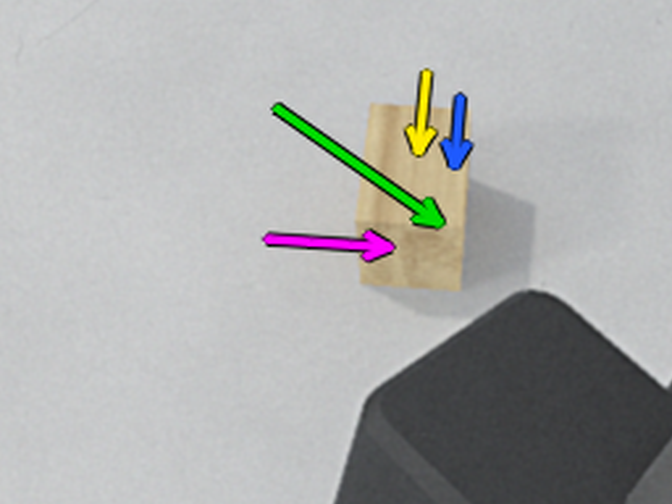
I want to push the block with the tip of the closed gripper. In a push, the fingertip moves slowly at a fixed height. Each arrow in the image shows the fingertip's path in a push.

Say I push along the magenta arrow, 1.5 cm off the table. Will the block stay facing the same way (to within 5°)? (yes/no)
no
